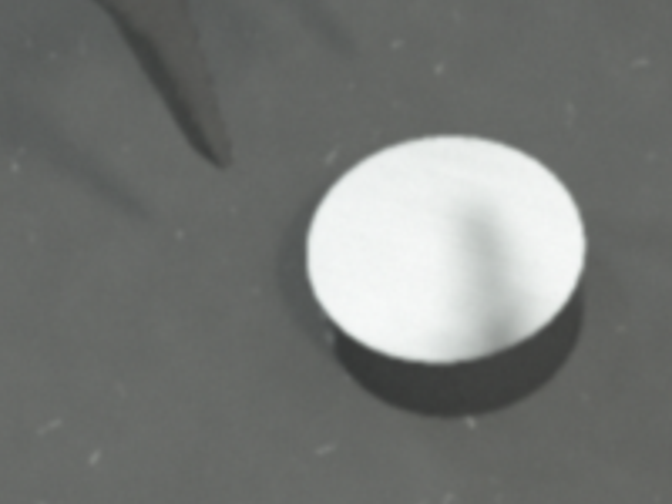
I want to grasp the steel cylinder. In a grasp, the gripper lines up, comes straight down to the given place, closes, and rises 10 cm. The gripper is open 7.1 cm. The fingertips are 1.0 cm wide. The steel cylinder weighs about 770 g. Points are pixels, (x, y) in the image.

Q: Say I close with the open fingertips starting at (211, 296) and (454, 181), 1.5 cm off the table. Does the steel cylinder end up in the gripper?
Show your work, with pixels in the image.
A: Way in: a finger hits the steel cylinder at (457, 140).
Answer: No.
